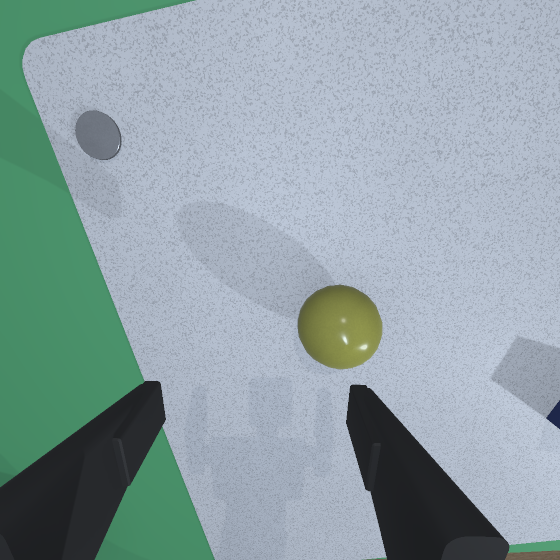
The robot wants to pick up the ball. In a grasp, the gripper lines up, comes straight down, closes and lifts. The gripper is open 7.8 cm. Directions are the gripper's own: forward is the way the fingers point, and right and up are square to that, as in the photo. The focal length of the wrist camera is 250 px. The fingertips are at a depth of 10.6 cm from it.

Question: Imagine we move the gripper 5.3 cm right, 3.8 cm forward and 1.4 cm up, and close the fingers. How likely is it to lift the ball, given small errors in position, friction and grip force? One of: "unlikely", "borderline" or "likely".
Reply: likely

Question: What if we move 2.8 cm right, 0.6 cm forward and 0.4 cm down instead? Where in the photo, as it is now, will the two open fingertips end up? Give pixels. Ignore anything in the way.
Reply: (233, 398) and (406, 401)

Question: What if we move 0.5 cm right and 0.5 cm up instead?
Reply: (175, 391) and (361, 395)

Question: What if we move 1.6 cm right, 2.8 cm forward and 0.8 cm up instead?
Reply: (217, 349) and (367, 351)

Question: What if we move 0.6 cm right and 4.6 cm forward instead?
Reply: (208, 343) and (338, 345)

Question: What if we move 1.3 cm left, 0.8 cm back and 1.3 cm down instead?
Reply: (126, 441) and (317, 444)

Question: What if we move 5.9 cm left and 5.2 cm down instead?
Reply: (55, 487) and (216, 490)
